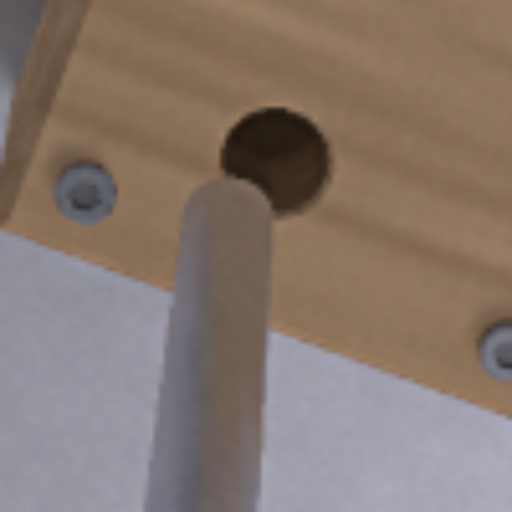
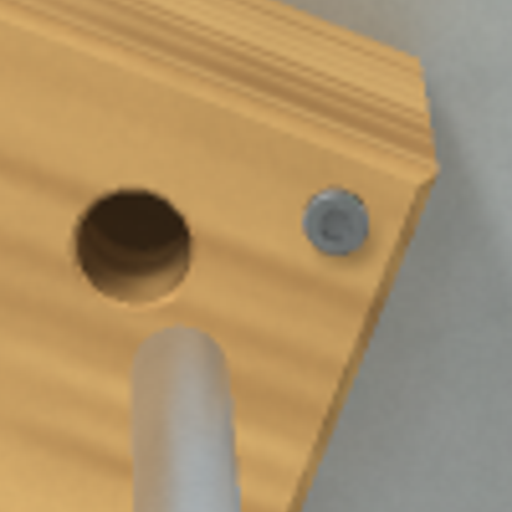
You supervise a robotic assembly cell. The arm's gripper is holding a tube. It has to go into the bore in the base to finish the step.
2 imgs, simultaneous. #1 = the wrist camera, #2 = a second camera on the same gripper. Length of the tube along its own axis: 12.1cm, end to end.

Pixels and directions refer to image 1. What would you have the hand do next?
Swing the tube's rear end 2.1° right, pivoting on its tip. Move the tube 3 mm right and 2 mm away from the camera. Then guide it straight in.
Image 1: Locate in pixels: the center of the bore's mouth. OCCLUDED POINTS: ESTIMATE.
(275,161)
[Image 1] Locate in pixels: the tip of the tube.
(228,221)
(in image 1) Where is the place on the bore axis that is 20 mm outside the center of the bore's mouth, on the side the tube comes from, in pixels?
(281,246)
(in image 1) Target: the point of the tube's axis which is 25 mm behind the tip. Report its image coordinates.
(216,346)
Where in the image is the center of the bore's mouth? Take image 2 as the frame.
(134,249)
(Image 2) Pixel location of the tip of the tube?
(180,373)
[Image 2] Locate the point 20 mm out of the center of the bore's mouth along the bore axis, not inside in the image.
(123,333)
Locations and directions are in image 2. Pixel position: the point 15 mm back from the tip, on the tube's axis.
(183,447)
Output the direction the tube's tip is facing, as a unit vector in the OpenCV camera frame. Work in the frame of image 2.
[-0.15, -0.42, 0.89]
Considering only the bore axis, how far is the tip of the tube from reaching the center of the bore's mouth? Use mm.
21 mm
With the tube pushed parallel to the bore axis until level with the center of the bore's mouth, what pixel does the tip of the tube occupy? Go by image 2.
(187,281)
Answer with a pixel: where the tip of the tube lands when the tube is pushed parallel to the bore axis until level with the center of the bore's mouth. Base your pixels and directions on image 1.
(226,132)
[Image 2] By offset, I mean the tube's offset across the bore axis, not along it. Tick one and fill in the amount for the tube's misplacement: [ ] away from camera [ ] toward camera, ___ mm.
Away from camera, 2 mm
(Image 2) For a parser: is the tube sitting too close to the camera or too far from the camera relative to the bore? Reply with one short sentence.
It is too far from the camera.
